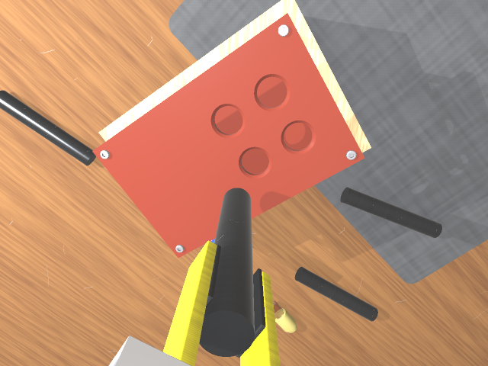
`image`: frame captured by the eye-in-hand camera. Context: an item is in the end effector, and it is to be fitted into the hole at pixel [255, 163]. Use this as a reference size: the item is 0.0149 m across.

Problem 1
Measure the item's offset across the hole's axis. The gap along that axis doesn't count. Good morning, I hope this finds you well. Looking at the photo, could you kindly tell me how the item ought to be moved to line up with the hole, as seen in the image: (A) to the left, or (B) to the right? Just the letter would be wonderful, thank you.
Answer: B
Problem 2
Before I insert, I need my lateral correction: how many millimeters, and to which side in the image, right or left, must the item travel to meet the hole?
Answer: 5.7 mm, right
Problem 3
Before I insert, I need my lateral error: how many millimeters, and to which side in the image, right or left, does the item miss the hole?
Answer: 5.7 mm, left
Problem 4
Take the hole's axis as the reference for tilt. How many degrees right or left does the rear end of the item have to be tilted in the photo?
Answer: 3° left.
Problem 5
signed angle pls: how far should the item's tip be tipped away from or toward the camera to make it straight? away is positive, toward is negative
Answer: -3°
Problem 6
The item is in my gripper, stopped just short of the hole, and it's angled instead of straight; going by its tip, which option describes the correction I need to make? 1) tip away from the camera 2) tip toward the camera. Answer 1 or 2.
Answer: 2
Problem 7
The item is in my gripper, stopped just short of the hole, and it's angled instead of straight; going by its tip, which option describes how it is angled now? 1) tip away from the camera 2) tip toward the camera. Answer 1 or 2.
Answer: 1
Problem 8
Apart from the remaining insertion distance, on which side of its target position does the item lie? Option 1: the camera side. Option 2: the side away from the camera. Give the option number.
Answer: 2
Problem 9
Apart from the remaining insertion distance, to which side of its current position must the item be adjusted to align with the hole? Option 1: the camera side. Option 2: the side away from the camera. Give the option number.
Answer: 1
